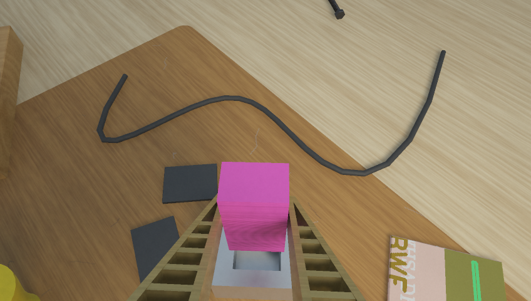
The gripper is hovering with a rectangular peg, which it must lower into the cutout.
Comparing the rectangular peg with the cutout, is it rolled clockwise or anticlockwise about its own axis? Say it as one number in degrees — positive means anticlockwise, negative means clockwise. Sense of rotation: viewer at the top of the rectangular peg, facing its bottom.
0.0

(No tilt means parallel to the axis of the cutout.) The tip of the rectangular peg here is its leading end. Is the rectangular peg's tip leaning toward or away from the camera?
It's leaning toward the camera.

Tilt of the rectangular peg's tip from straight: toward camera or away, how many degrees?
Toward, 2.1°

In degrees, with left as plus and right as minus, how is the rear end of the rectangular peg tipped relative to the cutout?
+1.6°

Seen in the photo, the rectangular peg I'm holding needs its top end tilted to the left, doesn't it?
No

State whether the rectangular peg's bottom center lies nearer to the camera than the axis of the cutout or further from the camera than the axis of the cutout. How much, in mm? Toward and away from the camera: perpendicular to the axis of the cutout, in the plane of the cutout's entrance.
3 mm nearer
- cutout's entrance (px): [257, 253]
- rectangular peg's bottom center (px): [257, 233]
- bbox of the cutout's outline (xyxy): [232, 237, 281, 271]
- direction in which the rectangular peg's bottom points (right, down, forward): [0.01, 0.59, 0.81]
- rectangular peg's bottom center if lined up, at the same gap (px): [257, 225]
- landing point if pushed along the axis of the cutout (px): [257, 261]
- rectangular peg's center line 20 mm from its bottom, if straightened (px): [257, 211]
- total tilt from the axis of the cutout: 2.6°
